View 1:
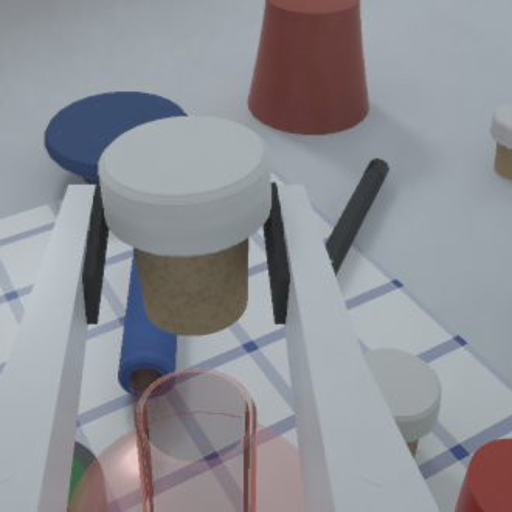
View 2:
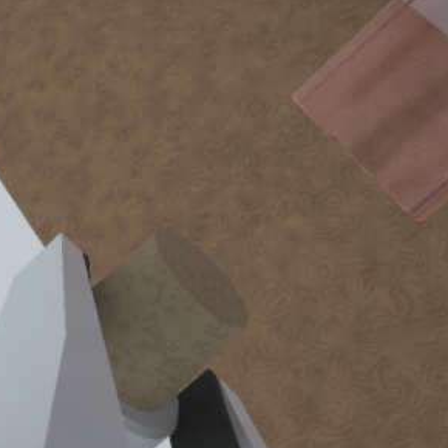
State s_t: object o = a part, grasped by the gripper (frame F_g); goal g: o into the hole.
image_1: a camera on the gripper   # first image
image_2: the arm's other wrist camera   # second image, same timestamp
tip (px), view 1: x=196, y=300
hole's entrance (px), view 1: x=195, y=414
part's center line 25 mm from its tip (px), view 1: x=185, y=170
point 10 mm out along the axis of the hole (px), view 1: x=194, y=375
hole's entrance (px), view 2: x=353, y=158
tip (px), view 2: x=202, y=276
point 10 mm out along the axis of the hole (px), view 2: x=294, y=210
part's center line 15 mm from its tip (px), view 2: x=129, y=342
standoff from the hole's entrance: 25.6 mm
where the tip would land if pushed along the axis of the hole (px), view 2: x=344, y=149
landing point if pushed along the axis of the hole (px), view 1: x=199, y=405
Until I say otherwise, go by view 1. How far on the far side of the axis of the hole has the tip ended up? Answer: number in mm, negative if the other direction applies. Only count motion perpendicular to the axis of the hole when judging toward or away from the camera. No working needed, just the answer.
1.9
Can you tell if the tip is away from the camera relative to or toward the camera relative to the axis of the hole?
away
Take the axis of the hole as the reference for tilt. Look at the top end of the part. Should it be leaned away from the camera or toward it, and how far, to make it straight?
Toward the camera, 4 degrees
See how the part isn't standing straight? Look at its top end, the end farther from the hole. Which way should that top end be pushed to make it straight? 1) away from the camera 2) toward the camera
2
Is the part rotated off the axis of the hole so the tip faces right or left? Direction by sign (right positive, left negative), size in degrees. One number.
2
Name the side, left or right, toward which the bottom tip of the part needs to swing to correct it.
left
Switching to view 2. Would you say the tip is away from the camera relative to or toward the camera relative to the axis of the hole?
away
